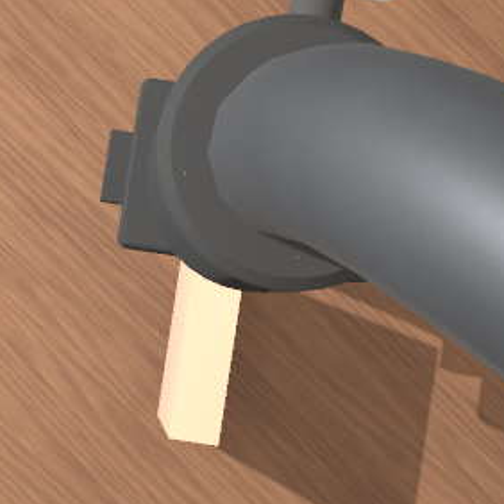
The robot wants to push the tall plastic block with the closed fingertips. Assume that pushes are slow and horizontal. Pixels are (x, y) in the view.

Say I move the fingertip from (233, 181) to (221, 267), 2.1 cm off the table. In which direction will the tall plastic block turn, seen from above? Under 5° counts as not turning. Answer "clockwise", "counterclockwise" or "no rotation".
no rotation
